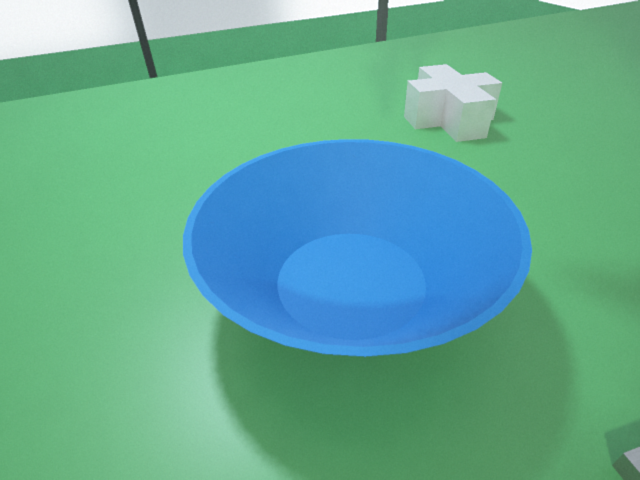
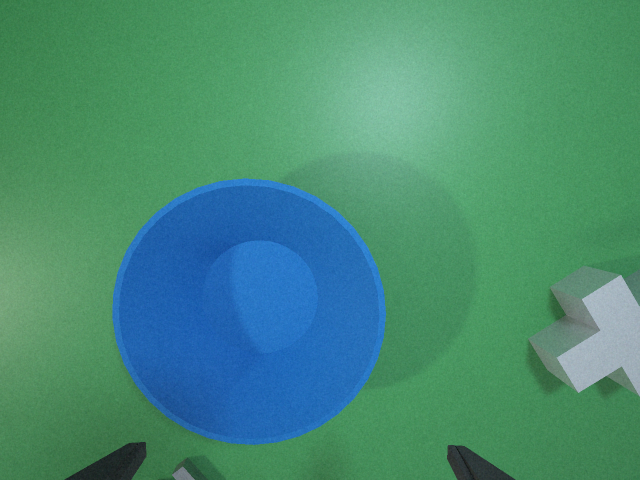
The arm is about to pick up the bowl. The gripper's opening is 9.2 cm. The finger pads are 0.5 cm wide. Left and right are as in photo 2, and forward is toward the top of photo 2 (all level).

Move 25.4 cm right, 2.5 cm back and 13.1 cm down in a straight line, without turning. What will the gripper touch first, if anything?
The cross-shaped steel part
